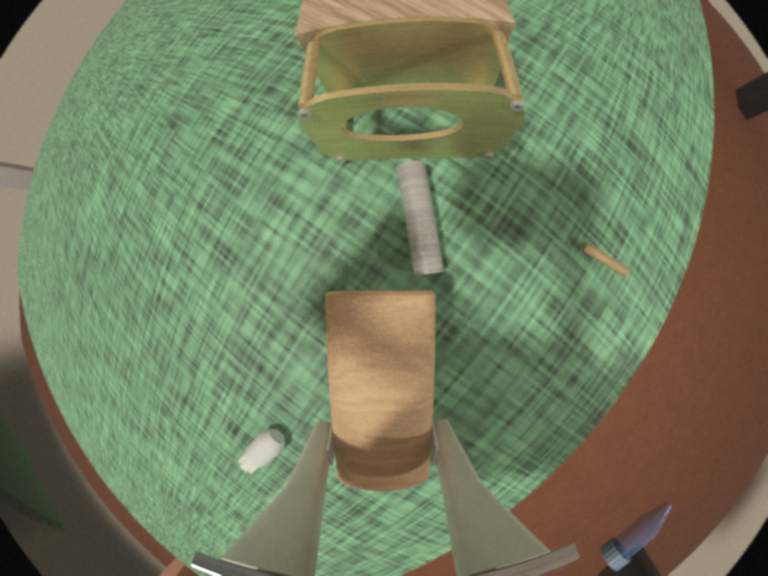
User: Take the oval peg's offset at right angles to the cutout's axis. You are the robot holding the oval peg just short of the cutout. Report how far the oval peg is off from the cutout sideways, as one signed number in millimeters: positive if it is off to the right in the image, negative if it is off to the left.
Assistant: -9 mm

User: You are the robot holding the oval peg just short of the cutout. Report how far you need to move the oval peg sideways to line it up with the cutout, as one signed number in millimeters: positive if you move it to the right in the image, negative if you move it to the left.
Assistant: +9 mm

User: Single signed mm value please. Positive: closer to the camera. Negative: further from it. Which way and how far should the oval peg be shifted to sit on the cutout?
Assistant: 5

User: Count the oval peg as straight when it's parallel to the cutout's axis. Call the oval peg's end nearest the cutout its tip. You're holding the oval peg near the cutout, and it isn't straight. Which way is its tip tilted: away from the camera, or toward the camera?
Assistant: away

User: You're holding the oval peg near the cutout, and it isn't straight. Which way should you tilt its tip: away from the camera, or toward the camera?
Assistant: toward

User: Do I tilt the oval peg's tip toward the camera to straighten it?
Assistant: Yes.
